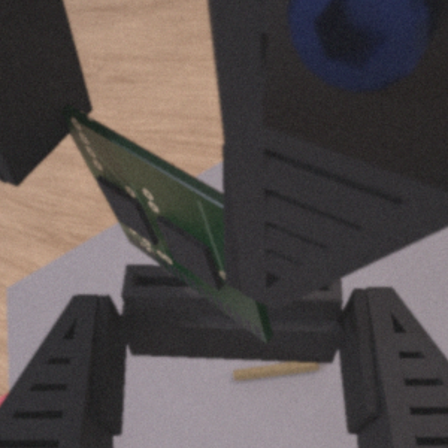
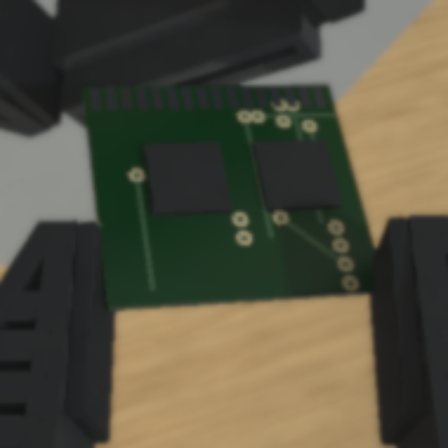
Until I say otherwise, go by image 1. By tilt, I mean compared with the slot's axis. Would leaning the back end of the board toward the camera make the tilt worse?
No
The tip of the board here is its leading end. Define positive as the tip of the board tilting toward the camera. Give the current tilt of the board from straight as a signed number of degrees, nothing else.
1.6
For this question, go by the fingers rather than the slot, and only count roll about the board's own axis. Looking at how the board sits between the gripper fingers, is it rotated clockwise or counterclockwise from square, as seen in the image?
Clockwise
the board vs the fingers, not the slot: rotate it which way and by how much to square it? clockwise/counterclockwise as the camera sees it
counterclockwise, 13.6°
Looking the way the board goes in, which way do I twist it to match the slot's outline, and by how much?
Counterclockwise, 40.9°
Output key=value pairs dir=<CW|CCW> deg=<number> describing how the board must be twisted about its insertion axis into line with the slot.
dir=CCW deg=40.9
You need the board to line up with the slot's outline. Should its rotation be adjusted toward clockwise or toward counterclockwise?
It should be adjusted toward counterclockwise.
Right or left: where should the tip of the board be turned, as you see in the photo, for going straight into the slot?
left
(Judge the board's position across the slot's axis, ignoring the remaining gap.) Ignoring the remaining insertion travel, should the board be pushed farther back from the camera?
Yes.
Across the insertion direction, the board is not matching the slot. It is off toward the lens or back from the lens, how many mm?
Toward the lens, 2.9 mm.
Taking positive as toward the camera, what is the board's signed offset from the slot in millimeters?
+2.9 mm
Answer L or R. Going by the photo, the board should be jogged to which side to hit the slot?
R
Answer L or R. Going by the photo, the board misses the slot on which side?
L
